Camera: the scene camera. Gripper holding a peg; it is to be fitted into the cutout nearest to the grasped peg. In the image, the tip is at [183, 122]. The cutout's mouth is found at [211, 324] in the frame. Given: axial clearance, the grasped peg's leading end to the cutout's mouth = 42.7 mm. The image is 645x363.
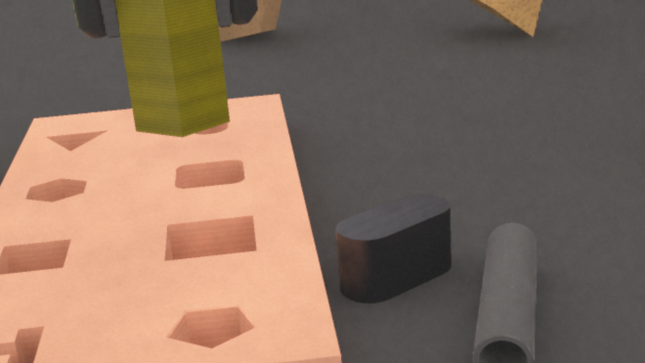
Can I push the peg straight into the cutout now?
Yes. It's lined up and straight, so guide it straight in.

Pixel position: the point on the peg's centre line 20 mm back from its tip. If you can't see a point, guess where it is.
[168, 12]

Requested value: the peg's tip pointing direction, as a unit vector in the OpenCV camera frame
[0.07, 0.90, 0.44]

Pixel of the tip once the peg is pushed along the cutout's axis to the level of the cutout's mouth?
[211, 324]
